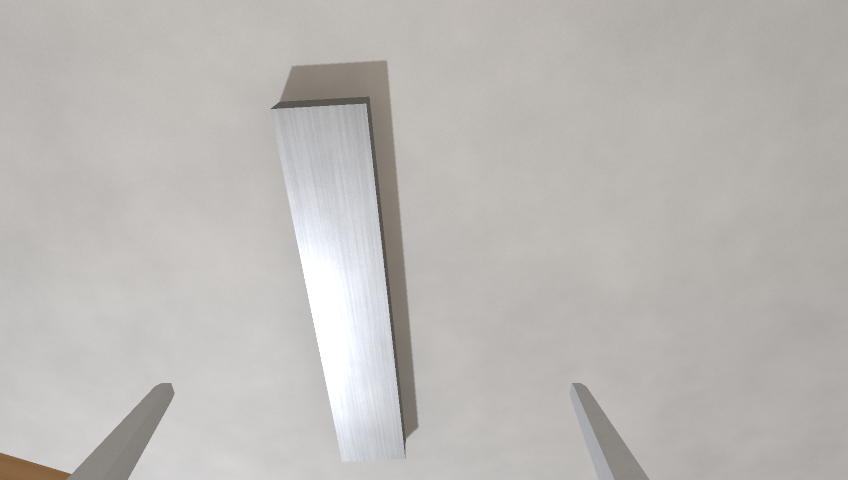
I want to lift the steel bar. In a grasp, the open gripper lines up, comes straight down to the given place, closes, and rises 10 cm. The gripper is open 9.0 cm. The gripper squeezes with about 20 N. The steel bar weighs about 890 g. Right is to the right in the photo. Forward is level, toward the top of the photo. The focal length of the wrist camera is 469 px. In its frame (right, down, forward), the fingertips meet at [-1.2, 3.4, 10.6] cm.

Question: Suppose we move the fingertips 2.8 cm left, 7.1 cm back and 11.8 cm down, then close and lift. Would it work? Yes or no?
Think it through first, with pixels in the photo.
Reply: Open fingertips: [258, 319] and [432, 320]
Their height above the table: 0.7 cm
Way in: clear.
The fingers overlap it by 0.7 cm from their tips.
Width at the pads: 3.8 cm
Once gripped, the pads press on it head-on.
Weight: about 890 g
Center of mass: [353, 311], 0.5 cm horizontally from the middle of where it's gripped
The pads can hold that.
Answer: Yes

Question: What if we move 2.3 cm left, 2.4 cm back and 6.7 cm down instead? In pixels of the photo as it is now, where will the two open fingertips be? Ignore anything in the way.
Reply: [209, 302] and [448, 303]

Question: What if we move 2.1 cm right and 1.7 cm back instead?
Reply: [275, 437] and [644, 437]

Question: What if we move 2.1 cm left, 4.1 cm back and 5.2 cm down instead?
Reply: [208, 366] and [455, 367]

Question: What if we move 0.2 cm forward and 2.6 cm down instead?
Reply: [216, 311] and [544, 312]

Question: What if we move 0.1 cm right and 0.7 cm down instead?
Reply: [190, 365] and [565, 366]

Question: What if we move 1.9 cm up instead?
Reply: [127, 460] and [598, 460]

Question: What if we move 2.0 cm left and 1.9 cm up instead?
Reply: [20, 465] and [497, 465]
